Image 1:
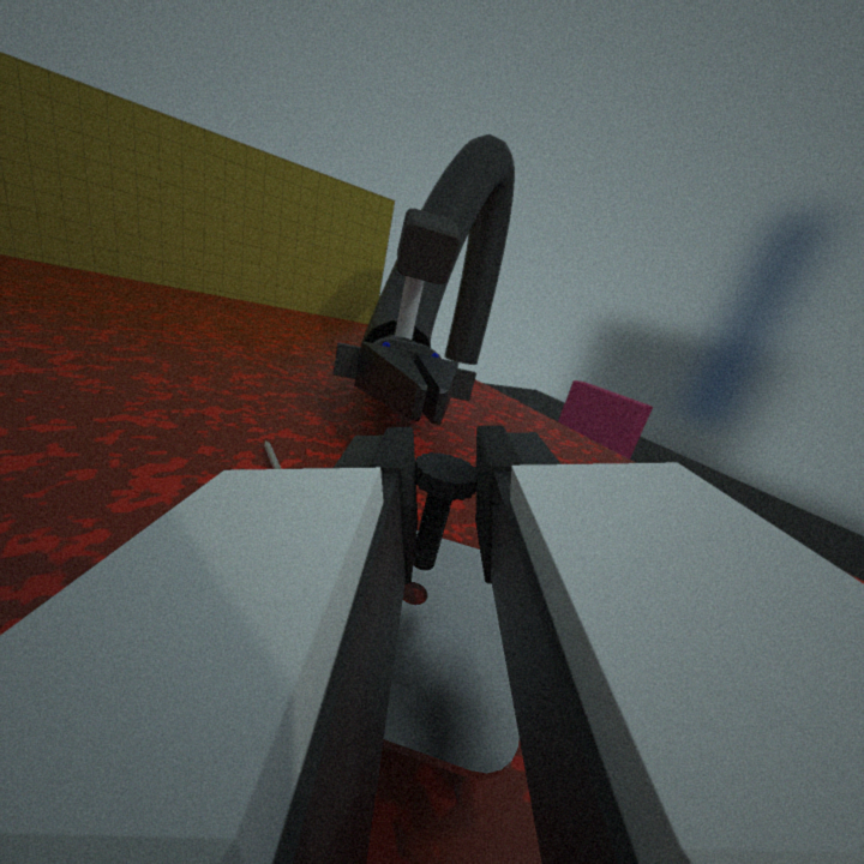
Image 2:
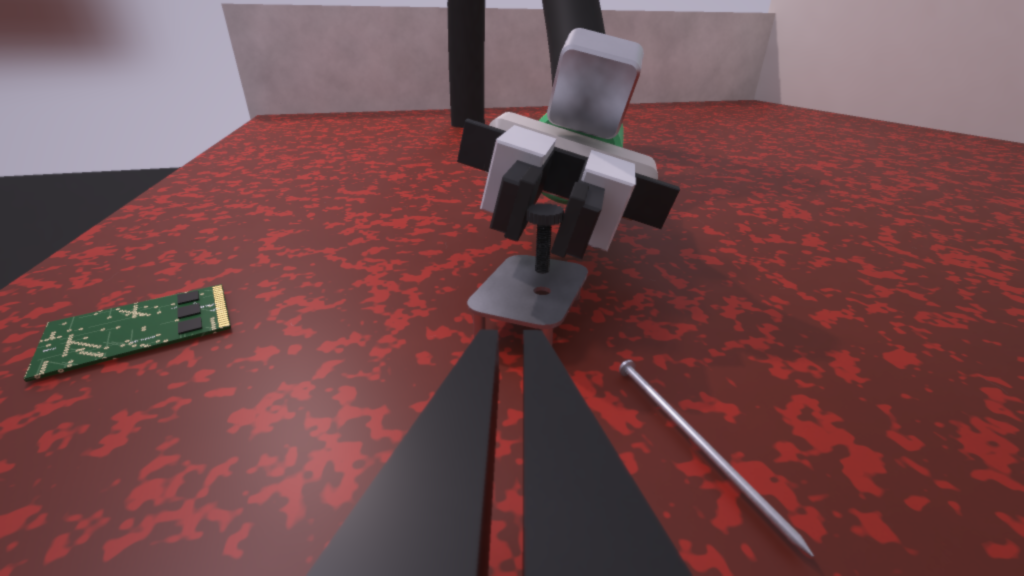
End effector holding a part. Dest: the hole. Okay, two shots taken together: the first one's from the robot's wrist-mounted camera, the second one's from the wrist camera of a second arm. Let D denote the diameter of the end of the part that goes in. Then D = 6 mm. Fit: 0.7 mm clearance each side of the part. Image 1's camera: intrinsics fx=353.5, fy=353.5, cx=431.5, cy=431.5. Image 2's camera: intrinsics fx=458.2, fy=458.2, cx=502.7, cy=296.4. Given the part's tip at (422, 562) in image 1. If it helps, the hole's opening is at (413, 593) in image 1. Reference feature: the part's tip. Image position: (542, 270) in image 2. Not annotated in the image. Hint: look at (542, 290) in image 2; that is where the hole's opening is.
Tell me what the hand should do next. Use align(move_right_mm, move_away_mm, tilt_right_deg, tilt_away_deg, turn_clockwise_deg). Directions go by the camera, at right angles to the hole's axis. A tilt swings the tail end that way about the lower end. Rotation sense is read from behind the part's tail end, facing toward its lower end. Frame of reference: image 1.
align(-0.3, -0.3, 0, 0, 0)
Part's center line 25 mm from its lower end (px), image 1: (446, 471)
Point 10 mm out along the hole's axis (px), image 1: (421, 561)
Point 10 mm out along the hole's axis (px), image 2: (543, 269)
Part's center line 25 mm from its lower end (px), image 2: (545, 211)
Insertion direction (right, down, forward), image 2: [0.00, 0.87, 0.49]
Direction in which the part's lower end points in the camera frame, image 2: [0.00, 0.87, 0.49]
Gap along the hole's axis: 9.4 mm
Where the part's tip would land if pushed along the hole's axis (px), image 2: (541, 291)
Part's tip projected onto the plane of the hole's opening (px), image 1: (414, 592)
